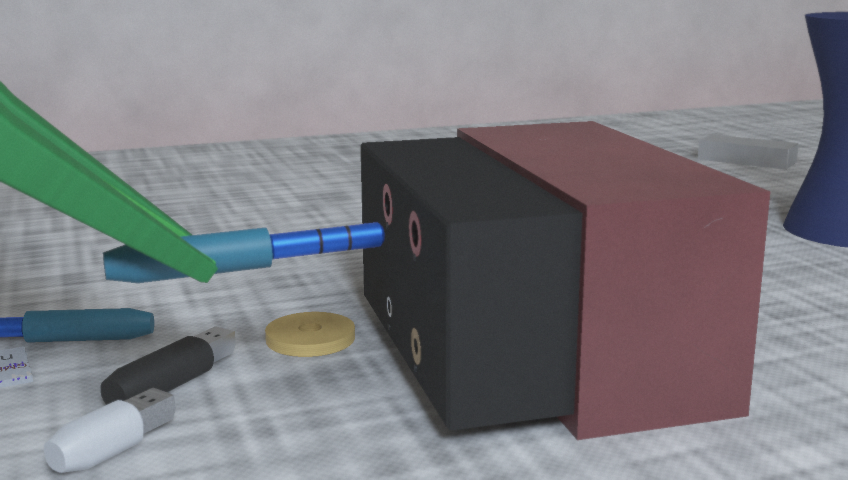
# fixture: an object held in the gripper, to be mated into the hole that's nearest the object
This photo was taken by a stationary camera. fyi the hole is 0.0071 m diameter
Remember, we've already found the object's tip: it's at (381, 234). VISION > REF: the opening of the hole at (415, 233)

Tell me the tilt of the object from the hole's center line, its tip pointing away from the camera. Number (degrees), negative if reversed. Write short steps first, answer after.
If it were straight, the object would be seen about 78° from end-on
It's seen about 72° from end-on
Its tail end leans 78 - 72 = 6° towards the camera, so its tip points away from the camera
Answer: +6
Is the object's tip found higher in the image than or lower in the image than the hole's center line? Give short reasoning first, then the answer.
Tip at (381, 234), hole at (415, 233)
Gap along the axis ≈ 8.9 mm
Pushed straight in, it lands at (415, 231)
Its miss has a component of 2.4 px up in the image
Scale that way ≈ 3.82 px/mm
Offset = 2.4 / 3.82 = 0.6 mm
Answer: Higher
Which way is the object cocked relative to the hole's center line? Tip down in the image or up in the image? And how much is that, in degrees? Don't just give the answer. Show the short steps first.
Tip at (381, 234)
50 mm back along its center line: (186, 256)
If it were straight, that would be at (184, 249)
The difference has a component of 6.8 px down in the image
At about 4.09 px/mm, that's 6.8 / 4.09 = 1.7 mm
Its tail end leans asin(1.7 / 50) = 2° that way, so its tip points up in the image
Answer: Up, 2°
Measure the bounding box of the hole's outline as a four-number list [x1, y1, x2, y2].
[411, 220, 418, 247]
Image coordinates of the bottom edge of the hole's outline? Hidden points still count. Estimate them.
(416, 247)
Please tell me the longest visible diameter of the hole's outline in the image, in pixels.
27 px
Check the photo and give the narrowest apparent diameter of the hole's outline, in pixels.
6 px
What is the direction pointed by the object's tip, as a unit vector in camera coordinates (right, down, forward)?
[0.93, -0.11, 0.34]
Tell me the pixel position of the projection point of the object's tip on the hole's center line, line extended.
(381, 236)
